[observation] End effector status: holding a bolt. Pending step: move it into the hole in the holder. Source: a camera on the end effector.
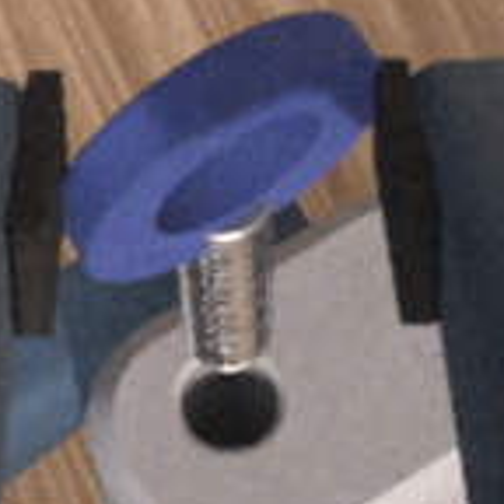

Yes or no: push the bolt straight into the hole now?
Yes. It's lined up and straight, so slide it straight in.
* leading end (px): (227, 330)
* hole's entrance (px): (229, 400)
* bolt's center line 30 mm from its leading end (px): (220, 123)
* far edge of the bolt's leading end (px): (225, 289)
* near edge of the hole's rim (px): (231, 448)
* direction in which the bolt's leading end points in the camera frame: [0.02, 0.35, 0.94]
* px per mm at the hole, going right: 16.3
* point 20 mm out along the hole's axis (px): (225, 296)
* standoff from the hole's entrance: 14.0 mm
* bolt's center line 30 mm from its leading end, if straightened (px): (220, 123)
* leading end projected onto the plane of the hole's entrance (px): (229, 400)
